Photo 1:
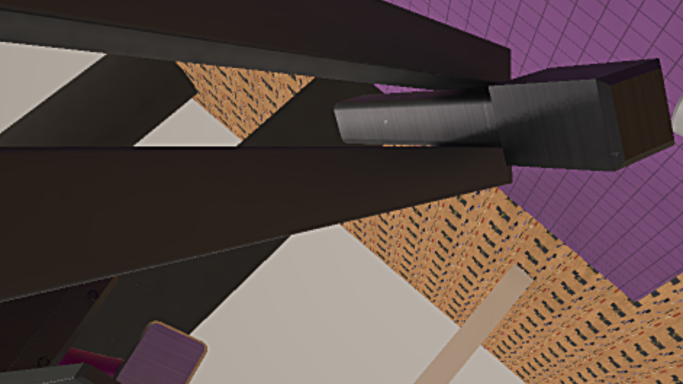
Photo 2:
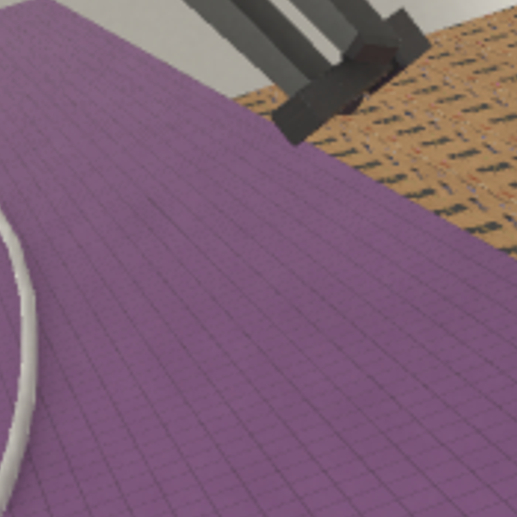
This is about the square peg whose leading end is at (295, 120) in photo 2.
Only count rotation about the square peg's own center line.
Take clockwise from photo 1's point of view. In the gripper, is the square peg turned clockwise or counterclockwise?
counterclockwise
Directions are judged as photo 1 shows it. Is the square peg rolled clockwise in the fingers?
no
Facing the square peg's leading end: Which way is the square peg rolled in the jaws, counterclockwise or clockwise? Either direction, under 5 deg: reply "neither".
clockwise
